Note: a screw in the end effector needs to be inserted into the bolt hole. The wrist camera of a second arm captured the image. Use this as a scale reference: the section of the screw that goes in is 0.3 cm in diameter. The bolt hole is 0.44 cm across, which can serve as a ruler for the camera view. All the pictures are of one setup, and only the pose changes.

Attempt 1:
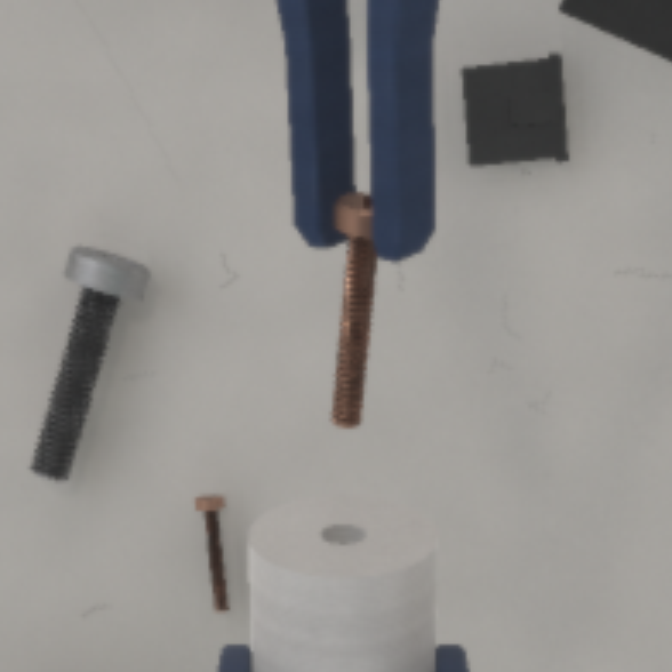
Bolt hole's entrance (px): (343,534)

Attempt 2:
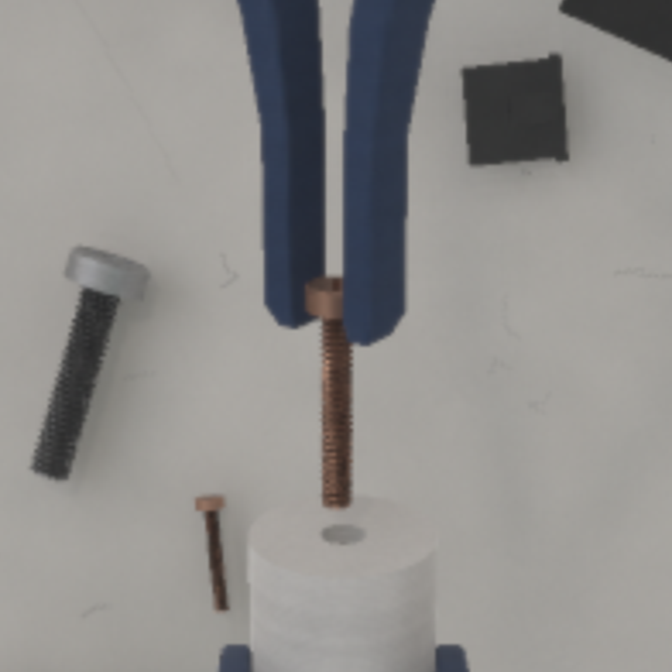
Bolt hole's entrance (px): (343,534)

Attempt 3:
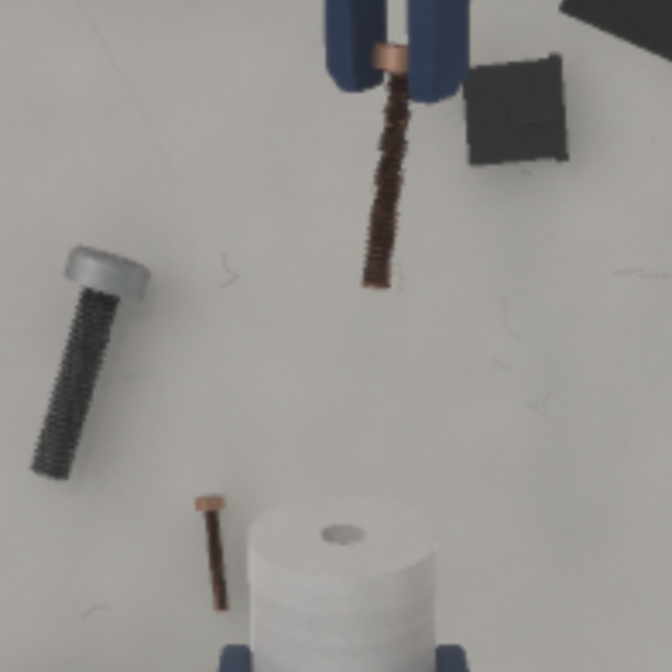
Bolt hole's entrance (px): (343,534)

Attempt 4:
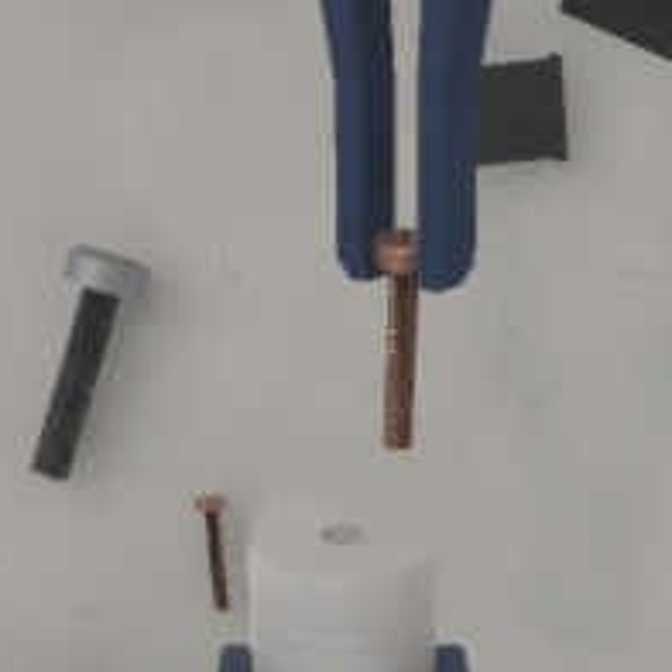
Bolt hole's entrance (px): (343,534)

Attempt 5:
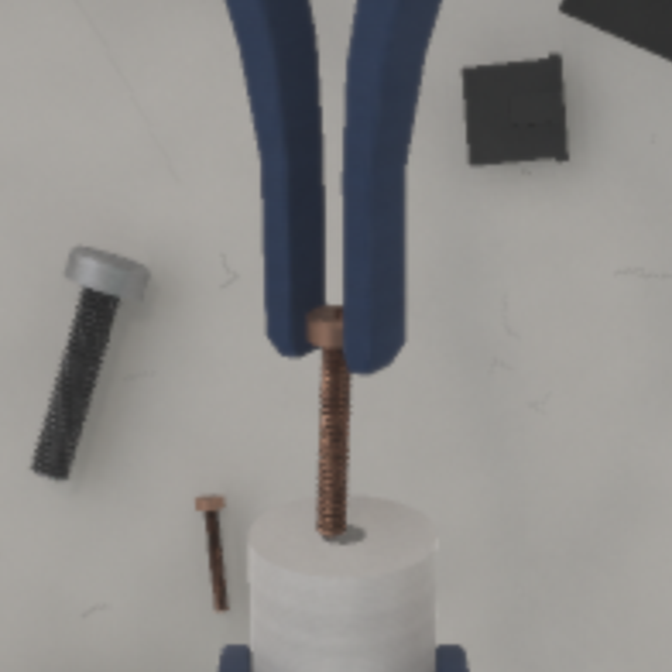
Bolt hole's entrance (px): (343,534)
